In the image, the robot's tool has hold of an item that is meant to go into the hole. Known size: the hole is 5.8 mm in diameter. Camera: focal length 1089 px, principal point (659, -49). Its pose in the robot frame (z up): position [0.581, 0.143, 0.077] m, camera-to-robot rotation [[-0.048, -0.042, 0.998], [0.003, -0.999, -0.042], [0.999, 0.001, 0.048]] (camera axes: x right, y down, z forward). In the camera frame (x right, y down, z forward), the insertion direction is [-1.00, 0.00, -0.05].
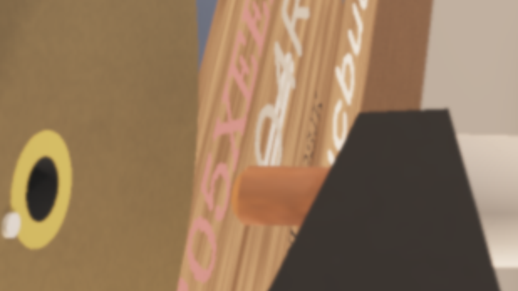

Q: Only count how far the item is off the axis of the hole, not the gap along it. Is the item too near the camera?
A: No
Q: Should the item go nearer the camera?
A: Yes
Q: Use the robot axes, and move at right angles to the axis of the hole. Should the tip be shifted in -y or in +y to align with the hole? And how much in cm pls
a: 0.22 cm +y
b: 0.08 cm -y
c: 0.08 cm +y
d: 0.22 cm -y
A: a
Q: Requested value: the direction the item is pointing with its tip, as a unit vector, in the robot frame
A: [0.04, 0.02, -1.00]
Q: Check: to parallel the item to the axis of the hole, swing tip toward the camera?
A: yes
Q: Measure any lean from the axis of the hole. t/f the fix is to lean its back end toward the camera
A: false
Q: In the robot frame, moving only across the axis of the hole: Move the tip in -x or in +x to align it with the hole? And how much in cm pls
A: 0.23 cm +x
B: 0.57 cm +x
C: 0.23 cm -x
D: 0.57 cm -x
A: D
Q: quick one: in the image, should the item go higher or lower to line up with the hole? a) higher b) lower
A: a
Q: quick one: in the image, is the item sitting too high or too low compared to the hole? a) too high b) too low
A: b
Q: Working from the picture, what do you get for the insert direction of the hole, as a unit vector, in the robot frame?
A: [0.00, 0.00, -1.00]
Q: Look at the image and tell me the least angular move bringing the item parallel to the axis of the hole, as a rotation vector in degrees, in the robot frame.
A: [-1, 2, 0]
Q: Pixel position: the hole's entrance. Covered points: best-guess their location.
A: (42, 188)
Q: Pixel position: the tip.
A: (239, 194)
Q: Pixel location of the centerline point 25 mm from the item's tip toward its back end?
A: (506, 200)
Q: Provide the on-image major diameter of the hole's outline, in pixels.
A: 67 px
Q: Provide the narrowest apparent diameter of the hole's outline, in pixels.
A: 33 px
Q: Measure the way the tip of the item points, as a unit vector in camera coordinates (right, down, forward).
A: [-1.00, -0.02, -0.01]
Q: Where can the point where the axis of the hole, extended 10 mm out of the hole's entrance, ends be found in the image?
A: (158, 187)
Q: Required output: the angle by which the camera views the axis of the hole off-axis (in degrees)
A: 64°
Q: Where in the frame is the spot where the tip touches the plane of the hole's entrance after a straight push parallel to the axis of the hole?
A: (74, 196)
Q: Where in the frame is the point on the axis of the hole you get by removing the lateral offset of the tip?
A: (217, 187)
